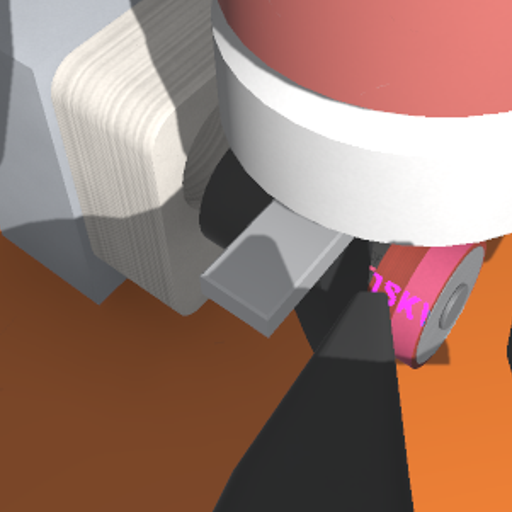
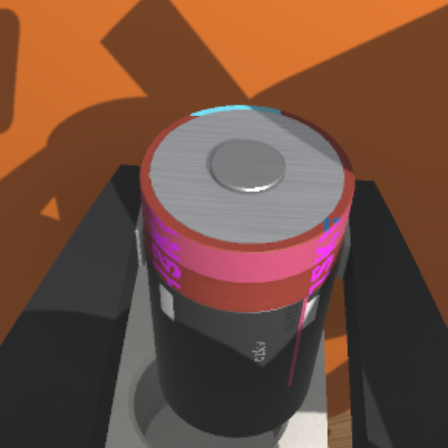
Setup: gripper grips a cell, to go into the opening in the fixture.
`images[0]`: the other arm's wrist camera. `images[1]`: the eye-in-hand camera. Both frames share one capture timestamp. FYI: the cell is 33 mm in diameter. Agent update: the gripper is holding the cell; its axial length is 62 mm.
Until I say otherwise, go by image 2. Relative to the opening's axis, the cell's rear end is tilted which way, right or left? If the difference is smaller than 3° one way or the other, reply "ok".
ok

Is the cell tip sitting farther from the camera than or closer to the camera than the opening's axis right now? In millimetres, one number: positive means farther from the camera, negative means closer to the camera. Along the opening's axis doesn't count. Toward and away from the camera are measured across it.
3

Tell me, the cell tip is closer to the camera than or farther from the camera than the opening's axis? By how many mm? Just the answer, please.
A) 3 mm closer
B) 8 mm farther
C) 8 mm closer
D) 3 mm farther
D

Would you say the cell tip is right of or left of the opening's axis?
Right

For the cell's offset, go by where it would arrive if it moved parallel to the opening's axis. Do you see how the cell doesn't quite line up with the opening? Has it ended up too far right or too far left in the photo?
It's ended up too far right.
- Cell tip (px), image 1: (240,182)
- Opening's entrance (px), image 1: (229,147)
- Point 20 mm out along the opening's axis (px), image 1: (291,182)
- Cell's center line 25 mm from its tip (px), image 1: (320,228)
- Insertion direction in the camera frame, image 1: [-0.80, -0.41, 0.44]
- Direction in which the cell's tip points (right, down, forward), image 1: [-0.80, -0.41, 0.44]
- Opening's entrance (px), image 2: (209,399)
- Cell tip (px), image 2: (234,371)
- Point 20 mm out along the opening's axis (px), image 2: (210,354)
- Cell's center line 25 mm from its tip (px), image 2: (238,306)
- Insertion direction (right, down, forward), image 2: [-0.06, 0.83, 0.55]
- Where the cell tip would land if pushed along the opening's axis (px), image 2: (233,387)
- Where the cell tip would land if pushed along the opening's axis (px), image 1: (217,168)
